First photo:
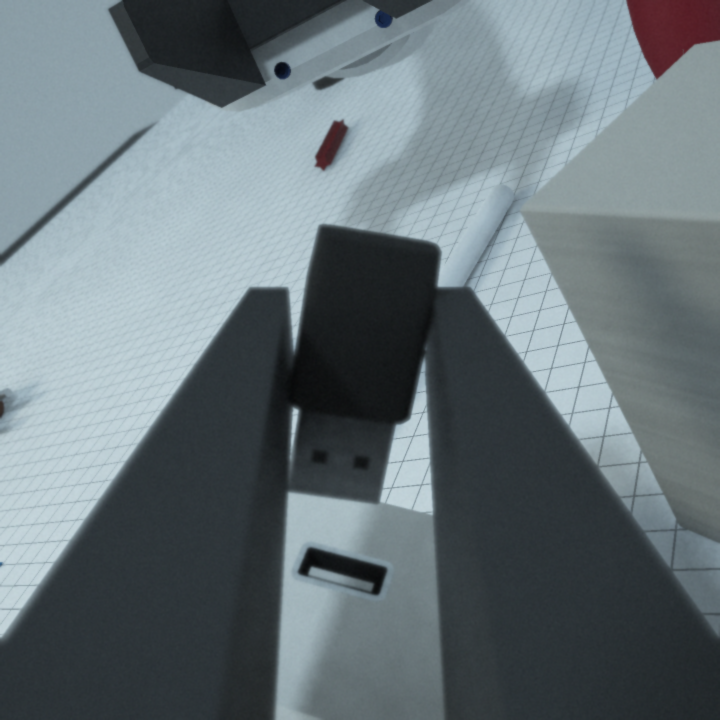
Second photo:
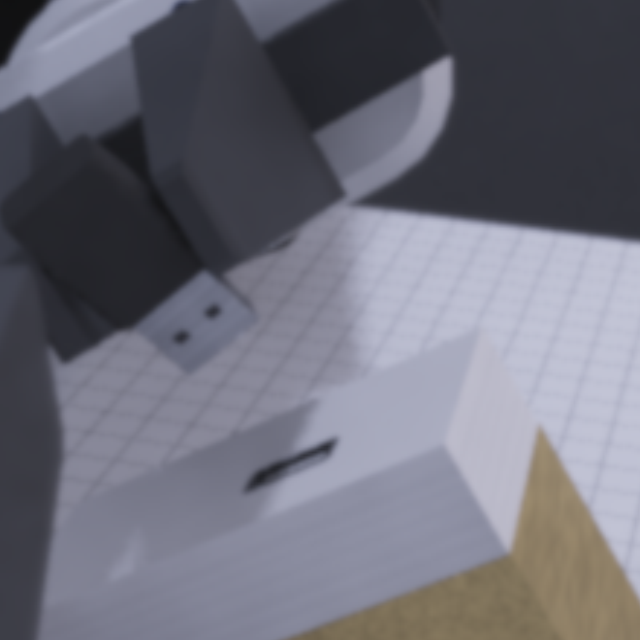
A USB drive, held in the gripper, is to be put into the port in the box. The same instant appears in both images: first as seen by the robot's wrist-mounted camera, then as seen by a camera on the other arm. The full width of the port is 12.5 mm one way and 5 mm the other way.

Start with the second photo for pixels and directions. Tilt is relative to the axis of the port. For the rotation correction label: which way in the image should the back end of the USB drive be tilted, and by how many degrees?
Right, 13°
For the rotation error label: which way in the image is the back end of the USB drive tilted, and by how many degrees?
Left, 13°
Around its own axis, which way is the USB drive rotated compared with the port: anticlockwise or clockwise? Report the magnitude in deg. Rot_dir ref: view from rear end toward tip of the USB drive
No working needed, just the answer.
17 deg anticlockwise
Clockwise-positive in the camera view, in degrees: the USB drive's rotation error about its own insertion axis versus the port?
-17°
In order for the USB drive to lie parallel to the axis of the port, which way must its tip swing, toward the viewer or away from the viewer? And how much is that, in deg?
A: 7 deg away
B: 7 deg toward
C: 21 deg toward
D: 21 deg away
C
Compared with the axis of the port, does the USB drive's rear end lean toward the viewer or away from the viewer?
toward
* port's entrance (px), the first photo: (342, 570)
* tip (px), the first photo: (333, 490)
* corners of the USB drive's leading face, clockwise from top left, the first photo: (287, 475), (377, 488), (379, 505), (286, 493)
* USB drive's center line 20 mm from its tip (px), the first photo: (359, 346)
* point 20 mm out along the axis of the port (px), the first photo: (340, 484)
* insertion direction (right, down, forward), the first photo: [0.00, 0.73, 0.68]
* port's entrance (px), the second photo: (290, 465)
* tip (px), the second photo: (221, 339)
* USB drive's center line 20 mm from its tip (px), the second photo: (120, 248)
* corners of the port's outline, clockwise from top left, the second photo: (256, 472), (334, 440), (326, 457), (247, 491)
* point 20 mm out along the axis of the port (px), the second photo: (213, 342)
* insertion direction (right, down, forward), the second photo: [0.48, 0.81, 0.33]
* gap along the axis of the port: 19.6 mm
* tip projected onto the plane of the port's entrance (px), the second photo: (296, 460)
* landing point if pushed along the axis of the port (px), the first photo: (336, 574)
